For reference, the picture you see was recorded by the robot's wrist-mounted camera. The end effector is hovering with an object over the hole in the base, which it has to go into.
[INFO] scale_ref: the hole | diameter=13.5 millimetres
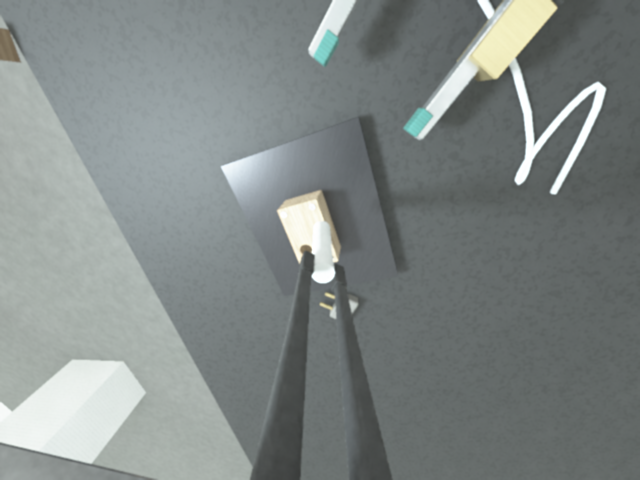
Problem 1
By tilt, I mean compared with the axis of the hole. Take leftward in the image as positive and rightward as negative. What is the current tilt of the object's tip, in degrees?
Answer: 7°

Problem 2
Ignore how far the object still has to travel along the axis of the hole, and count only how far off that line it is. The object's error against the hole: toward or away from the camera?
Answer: Toward

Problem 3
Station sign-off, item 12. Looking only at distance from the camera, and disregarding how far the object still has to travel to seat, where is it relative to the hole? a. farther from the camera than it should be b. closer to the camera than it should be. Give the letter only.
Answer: b

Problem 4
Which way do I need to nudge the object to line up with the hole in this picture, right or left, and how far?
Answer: Left, 5.9 mm

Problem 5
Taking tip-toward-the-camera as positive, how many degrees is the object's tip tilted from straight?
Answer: -7 degrees

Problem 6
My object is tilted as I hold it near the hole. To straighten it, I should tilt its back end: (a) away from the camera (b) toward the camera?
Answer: a

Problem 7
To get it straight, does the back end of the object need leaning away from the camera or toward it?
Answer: Away from the camera
